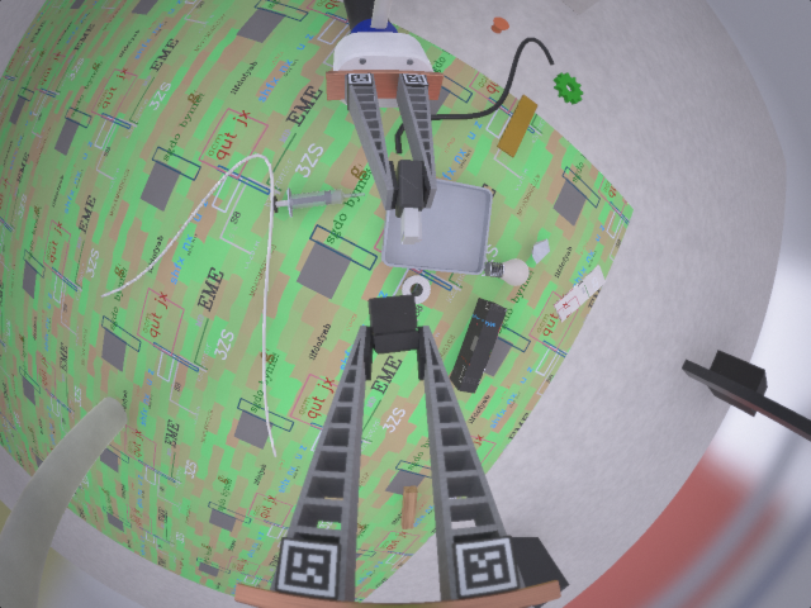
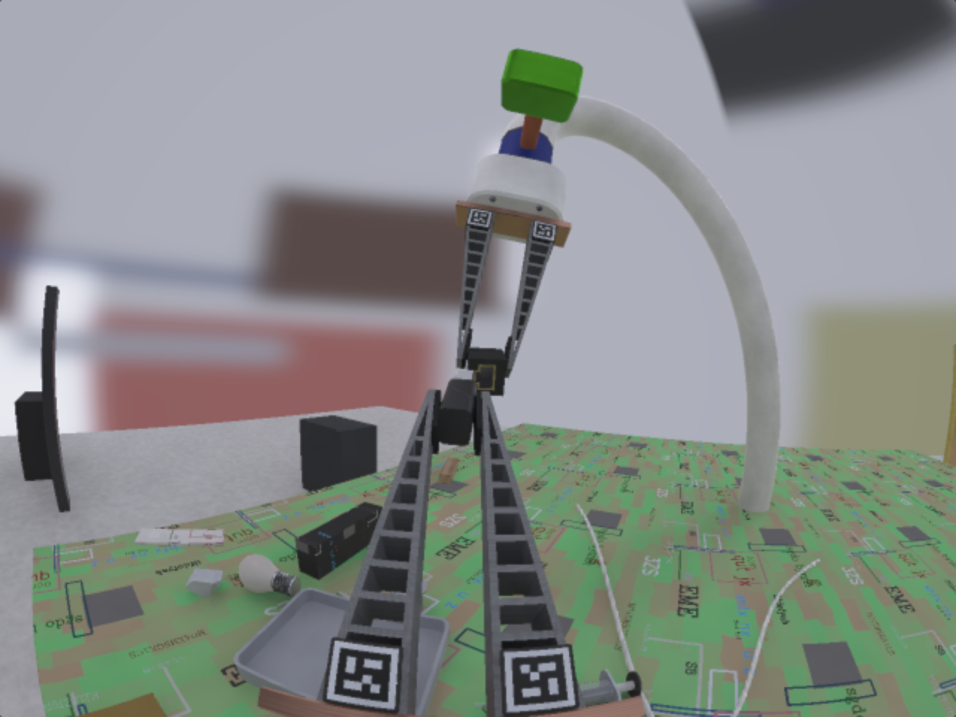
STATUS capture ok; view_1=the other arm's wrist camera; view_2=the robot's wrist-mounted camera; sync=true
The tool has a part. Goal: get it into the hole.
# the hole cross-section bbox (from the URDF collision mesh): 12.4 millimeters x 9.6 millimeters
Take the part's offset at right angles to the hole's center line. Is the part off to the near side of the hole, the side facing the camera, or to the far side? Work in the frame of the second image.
near

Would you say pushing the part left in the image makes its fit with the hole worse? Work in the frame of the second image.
Yes

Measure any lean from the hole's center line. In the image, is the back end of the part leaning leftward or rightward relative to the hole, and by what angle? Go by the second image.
Leftward, 7°

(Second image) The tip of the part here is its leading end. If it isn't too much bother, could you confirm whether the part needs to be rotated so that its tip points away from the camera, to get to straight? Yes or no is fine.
Yes
